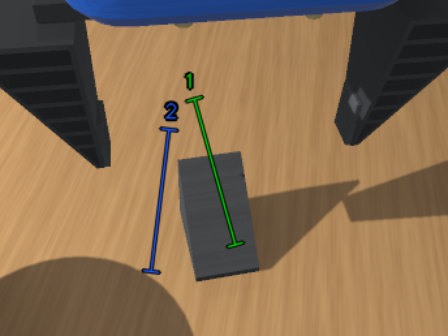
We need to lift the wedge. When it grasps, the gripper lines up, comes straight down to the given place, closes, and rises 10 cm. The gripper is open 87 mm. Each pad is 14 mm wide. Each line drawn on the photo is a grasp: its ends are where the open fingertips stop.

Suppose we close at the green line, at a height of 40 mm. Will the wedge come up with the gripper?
No.
